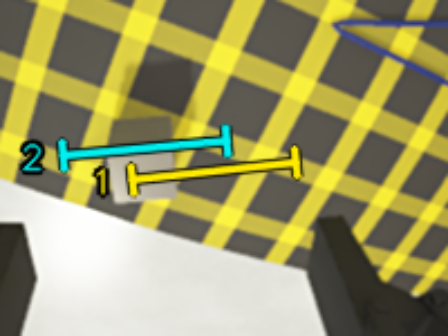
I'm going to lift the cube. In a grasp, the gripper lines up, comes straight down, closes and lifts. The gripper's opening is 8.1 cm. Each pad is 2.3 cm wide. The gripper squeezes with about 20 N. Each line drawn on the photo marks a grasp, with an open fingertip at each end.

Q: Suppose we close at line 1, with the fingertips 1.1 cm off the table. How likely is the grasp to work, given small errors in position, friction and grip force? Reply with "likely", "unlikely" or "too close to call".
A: unlikely
